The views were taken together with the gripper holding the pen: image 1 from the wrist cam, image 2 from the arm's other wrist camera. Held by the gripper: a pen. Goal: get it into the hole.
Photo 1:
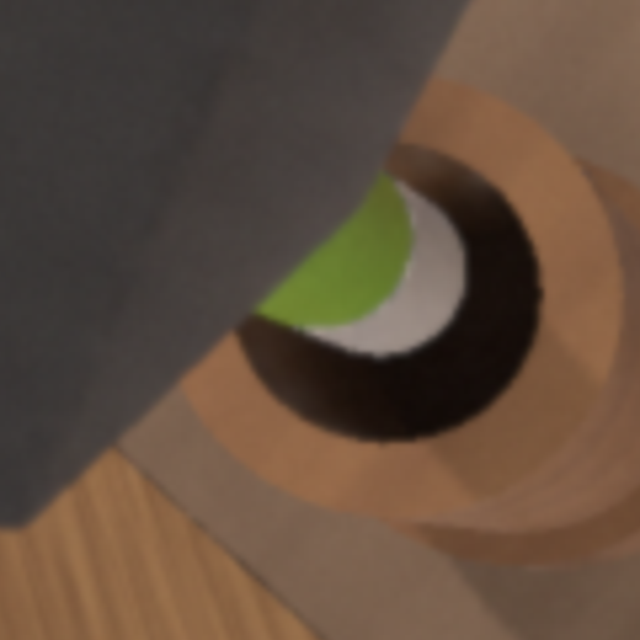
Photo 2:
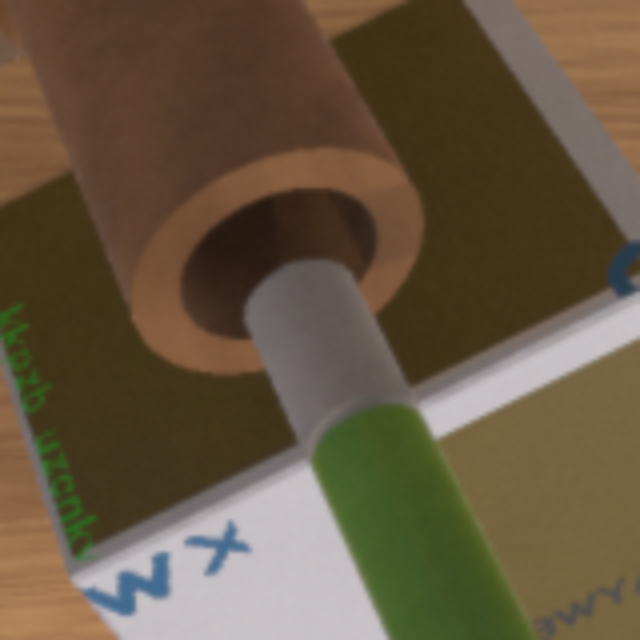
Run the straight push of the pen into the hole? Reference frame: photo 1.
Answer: Yes. It's lined up and straight, so slide it straight in.

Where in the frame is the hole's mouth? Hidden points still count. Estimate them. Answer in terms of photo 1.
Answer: x=381, y=291

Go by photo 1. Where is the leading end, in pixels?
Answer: x=381, y=272

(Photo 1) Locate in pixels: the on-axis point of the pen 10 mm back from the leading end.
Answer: x=337, y=248

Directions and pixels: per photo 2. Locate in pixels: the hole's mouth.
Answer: x=279, y=265

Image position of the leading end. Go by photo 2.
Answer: x=294, y=291

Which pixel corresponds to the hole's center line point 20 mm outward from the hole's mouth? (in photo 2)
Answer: x=387, y=485

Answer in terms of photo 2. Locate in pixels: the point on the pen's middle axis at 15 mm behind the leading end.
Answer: x=375, y=458

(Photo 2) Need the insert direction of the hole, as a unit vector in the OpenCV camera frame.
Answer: [-0.30, -0.62, 0.73]

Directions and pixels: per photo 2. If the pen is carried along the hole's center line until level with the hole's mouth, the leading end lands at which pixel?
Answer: x=278, y=257

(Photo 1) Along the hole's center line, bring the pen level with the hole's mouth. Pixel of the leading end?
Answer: x=394, y=279
